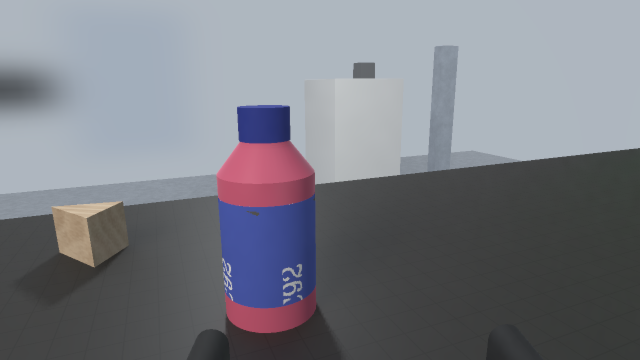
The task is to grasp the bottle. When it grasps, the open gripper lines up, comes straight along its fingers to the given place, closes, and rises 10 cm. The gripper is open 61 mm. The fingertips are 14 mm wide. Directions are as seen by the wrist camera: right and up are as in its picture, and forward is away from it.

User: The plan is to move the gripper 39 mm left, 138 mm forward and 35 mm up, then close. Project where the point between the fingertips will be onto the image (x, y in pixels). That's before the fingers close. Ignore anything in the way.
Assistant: [270, 188]

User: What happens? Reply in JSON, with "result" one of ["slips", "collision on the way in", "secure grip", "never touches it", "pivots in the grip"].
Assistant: {"result": "secure grip"}
